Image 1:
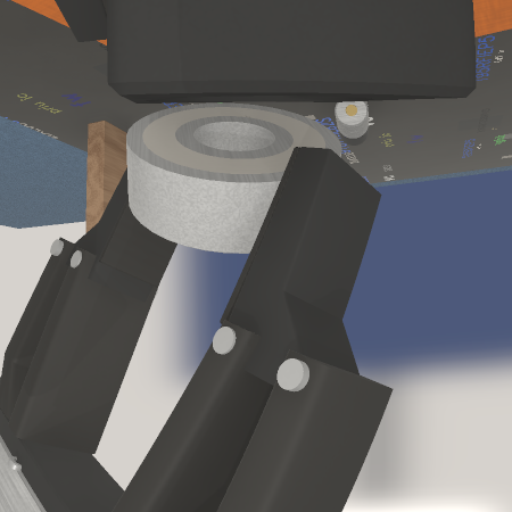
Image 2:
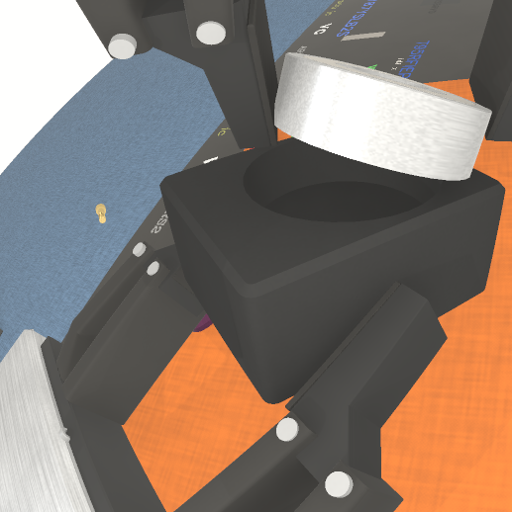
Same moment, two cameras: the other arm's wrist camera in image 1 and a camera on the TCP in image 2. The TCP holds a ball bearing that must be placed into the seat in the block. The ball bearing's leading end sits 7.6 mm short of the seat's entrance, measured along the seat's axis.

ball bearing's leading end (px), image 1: (234, 135)
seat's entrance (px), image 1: (259, 99)
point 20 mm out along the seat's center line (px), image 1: (260, 195)
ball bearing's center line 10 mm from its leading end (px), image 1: (232, 177)
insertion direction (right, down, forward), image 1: [-0.02, -0.99, -0.15]
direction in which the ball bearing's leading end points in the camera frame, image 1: [0.01, -0.89, -0.45]
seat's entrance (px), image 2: (342, 169)
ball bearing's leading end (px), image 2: (372, 140)
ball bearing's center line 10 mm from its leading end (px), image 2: (384, 99)
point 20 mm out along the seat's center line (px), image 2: (339, 88)
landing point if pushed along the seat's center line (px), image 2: (372, 170)
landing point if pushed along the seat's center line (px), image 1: (233, 100)

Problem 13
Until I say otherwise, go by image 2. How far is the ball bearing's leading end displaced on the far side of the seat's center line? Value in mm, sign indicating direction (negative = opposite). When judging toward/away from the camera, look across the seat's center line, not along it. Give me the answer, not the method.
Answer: -0.6

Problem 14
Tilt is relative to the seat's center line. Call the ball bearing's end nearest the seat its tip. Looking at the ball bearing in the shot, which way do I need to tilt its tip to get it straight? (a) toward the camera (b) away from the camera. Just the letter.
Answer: b

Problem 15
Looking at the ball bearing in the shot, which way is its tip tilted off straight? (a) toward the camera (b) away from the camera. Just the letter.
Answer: a

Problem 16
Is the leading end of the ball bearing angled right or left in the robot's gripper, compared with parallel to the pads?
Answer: left

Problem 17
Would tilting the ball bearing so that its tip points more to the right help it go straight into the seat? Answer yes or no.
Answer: yes

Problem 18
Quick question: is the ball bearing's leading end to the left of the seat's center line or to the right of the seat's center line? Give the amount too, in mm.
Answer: 7.1 mm right

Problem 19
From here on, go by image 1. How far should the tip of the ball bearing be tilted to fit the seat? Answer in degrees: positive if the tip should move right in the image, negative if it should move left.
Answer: -4°

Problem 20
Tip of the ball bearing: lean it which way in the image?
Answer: Left

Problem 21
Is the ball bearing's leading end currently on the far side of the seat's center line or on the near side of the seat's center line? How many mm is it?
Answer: 4.5 mm to the far side

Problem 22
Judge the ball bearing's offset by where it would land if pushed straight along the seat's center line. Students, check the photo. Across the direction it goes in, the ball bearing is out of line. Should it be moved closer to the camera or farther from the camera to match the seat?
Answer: Closer
